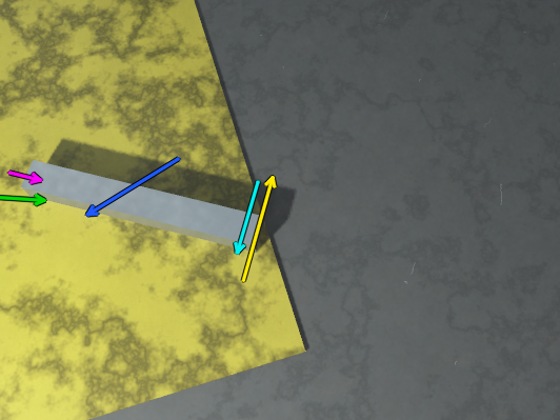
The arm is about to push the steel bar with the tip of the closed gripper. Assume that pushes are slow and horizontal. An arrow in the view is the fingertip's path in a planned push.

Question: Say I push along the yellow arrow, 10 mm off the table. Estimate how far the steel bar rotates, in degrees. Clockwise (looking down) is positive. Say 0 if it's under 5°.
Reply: -31

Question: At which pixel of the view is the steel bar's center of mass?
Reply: (143, 205)

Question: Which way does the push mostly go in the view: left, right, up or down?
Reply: up
